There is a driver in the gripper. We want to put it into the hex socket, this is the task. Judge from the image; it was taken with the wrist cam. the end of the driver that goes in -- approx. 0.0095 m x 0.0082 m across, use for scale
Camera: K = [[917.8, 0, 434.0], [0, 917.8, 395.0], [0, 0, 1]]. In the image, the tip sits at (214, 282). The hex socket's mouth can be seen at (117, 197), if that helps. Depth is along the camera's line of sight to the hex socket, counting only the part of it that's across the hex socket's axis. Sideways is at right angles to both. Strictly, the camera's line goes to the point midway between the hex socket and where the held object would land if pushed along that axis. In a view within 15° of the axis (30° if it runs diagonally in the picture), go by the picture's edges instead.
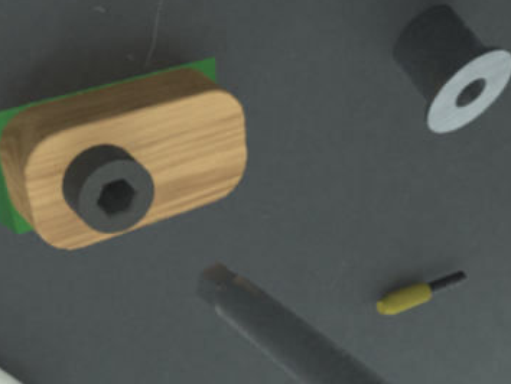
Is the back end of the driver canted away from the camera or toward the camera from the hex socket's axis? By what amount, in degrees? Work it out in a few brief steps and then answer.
Tip at (214, 282)
30 mm back along its center line: (282, 335)
If it were straight, that would be at (297, 361)
The difference has a component of 24.5 px toward the camera
At about 3.15 px/mm, that's 24.5 / 3.15 = 7.8 mm
Its back end leans asin(7.8 / 30) = 15° that way, so its tip points away from the camera
Answer: toward, 15°
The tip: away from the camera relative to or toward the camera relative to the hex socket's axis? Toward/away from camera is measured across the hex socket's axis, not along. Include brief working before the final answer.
Tip at (214, 282), hex socket at (117, 197)
Gap along the axis ≈ 39.0 mm
Pushed straight in, it lands at (123, 195)
Its miss has a component of 2.9 px away from the camera
Scale that way ≈ 3.56 px/mm
Offset = 2.9 / 3.56 = 0.8 mm
Answer: away
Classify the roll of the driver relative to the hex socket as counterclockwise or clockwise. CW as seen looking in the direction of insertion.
counterclockwise
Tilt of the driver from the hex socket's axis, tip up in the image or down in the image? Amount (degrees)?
down, 3°
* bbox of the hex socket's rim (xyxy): [98, 179, 136, 215]
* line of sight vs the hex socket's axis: 40°
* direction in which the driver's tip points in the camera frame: [-0.59, -0.42, 0.69]
